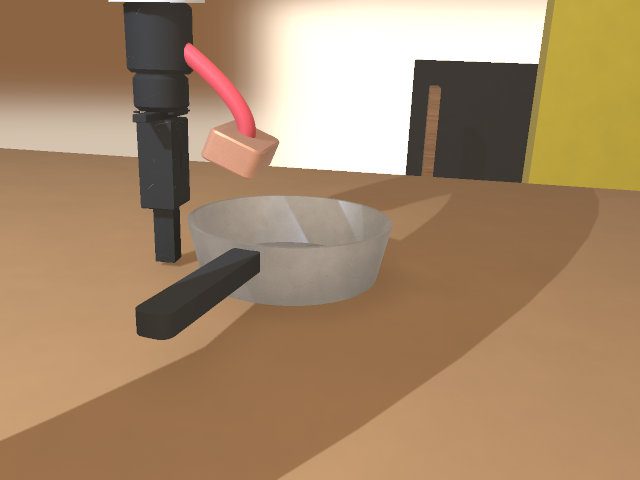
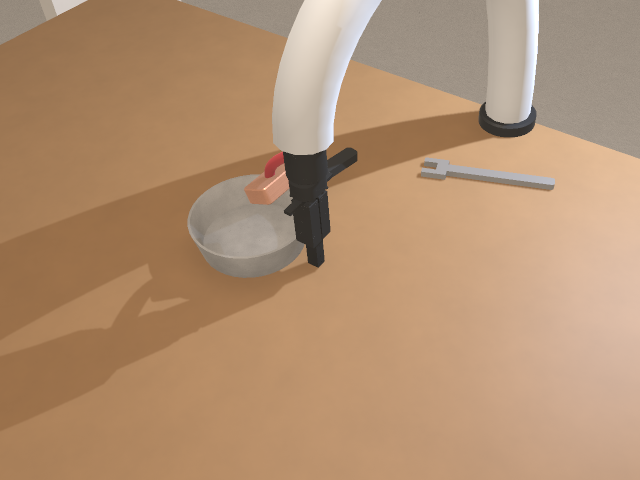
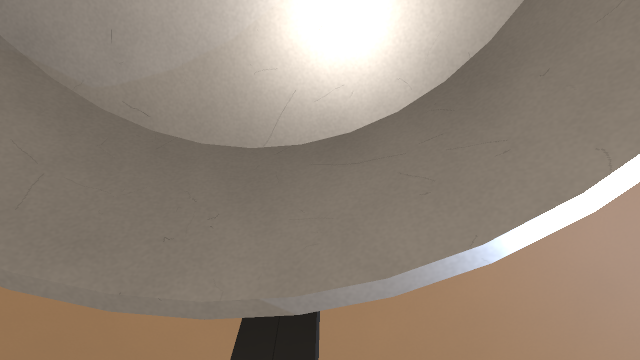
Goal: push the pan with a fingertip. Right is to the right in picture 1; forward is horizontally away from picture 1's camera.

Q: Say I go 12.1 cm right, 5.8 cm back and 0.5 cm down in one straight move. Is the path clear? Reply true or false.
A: false
